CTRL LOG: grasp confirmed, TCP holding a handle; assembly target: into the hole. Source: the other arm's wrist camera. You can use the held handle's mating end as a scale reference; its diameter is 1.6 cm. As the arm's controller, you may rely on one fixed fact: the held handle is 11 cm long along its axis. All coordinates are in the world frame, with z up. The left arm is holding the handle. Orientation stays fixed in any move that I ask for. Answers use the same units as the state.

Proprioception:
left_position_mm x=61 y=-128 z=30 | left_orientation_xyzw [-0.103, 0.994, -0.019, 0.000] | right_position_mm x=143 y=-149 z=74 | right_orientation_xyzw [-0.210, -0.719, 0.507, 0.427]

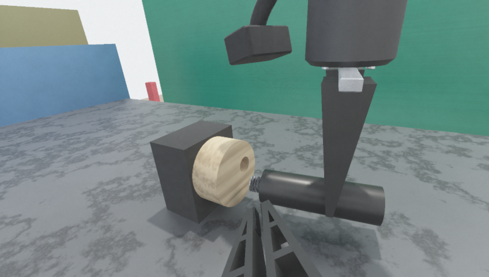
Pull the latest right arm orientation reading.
[-0.210, -0.719, 0.507, 0.427]
